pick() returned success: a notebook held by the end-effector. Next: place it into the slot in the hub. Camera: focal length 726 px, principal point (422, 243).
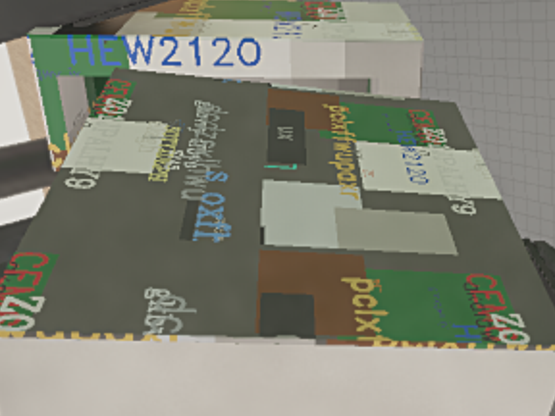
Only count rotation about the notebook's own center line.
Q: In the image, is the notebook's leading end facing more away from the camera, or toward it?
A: away

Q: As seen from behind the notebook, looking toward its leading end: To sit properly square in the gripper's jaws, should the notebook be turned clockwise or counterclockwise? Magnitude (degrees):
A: 6 degrees counterclockwise

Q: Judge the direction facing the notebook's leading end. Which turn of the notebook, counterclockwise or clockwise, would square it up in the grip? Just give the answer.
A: clockwise

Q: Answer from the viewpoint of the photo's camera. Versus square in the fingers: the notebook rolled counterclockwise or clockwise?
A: clockwise
